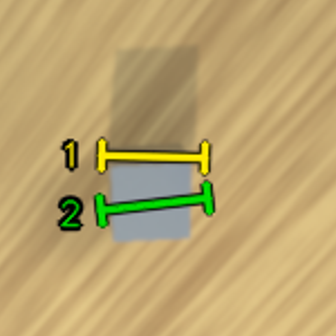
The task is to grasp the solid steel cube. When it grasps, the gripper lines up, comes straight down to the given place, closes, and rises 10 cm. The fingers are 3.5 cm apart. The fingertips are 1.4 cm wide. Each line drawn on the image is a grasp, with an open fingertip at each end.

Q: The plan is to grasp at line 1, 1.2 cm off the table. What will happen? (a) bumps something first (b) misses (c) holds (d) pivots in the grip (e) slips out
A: c
